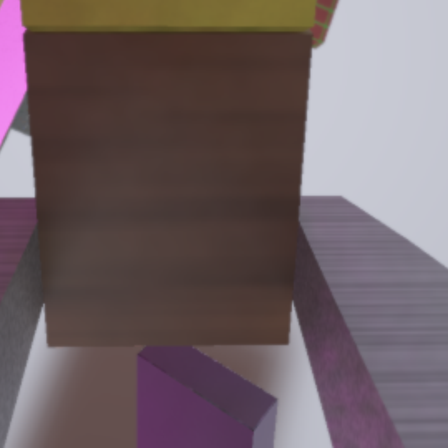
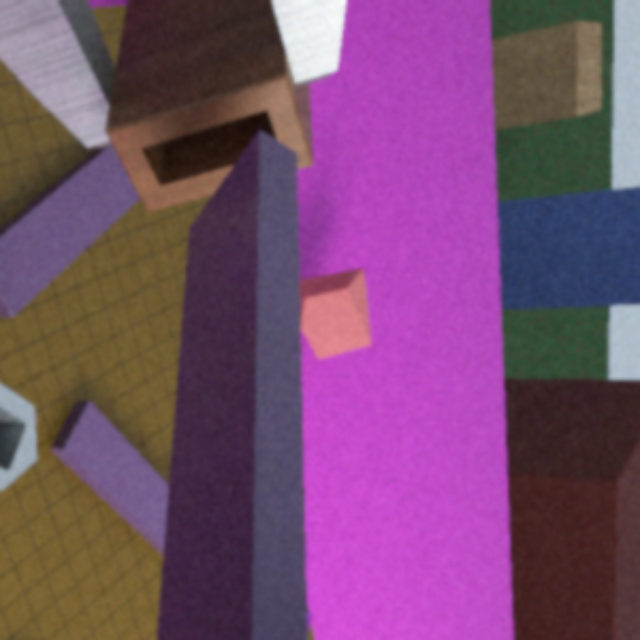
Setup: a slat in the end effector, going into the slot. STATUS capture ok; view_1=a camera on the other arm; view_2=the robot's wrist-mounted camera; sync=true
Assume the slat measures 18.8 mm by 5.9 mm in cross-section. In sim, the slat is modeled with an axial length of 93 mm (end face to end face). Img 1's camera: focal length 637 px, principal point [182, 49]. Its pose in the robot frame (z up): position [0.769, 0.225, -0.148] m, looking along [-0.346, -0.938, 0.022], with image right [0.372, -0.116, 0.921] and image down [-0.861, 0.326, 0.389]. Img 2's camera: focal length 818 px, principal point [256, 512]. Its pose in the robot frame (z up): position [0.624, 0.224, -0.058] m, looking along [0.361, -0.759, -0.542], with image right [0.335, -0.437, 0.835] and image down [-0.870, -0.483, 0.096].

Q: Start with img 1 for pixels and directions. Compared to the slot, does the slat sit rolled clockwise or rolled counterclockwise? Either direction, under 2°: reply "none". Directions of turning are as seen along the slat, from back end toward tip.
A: Counterclockwise

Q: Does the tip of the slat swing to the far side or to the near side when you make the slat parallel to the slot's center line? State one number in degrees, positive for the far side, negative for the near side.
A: 1

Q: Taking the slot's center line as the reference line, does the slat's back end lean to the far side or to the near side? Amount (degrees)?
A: 1° to the far side

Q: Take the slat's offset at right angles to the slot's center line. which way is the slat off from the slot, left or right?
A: right

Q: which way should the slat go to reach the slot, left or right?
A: left
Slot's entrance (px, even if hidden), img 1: [168, 302]
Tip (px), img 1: [204, 374]
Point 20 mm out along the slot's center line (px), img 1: [168, 422]
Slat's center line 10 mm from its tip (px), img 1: [202, 429]
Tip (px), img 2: [240, 190]
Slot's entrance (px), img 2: [211, 149]
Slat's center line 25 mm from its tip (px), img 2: [236, 322]
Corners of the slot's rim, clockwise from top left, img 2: [141, 148], [267, 109], [281, 151], [159, 186]
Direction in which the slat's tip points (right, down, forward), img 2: [0.01, -0.86, 0.52]
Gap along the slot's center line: 12 mm
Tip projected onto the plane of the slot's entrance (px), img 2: [241, 140]
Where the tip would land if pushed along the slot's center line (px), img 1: [206, 302]
